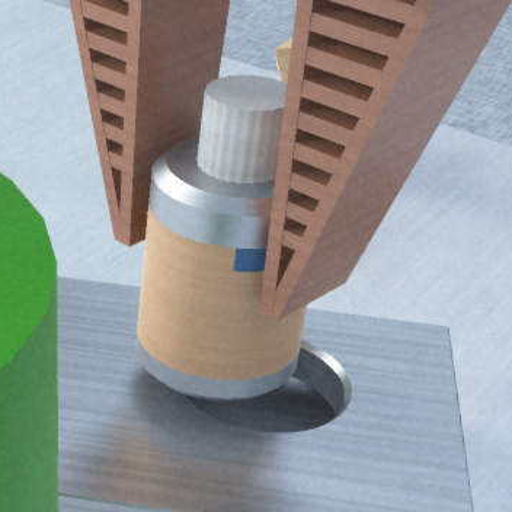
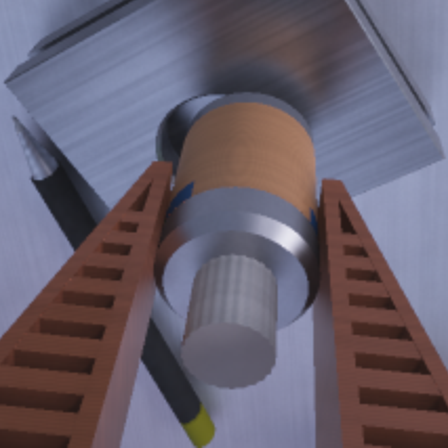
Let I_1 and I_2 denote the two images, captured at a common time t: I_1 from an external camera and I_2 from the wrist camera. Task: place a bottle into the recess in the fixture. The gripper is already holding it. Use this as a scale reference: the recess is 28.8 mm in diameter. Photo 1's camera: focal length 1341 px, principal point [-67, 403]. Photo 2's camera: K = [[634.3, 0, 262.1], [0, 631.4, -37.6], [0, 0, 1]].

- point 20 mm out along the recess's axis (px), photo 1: [280, 281]
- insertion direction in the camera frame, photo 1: [-0.01, 0.79, 0.61]
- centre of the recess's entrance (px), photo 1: [261, 378]
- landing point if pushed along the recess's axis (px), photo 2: [251, 133]
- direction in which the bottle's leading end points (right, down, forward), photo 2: [0.05, -0.37, 0.93]
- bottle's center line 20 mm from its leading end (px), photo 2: [243, 207]
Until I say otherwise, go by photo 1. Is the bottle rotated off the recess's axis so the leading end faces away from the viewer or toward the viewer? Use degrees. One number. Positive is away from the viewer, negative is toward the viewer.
-1
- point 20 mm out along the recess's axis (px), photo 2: [208, 216]
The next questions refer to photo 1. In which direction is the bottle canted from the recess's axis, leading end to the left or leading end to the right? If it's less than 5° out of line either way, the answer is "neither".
neither
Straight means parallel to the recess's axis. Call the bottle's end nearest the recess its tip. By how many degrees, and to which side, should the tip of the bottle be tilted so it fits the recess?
2° to the left
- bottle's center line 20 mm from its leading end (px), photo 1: [228, 261]
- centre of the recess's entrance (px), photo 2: [222, 151]
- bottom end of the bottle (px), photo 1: [214, 361]
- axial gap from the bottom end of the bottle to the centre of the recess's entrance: 3 mm
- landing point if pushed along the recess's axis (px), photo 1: [212, 375]
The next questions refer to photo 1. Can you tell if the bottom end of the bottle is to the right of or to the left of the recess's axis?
left
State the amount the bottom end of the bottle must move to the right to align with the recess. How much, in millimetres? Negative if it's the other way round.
8
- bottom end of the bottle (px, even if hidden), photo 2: [250, 141]
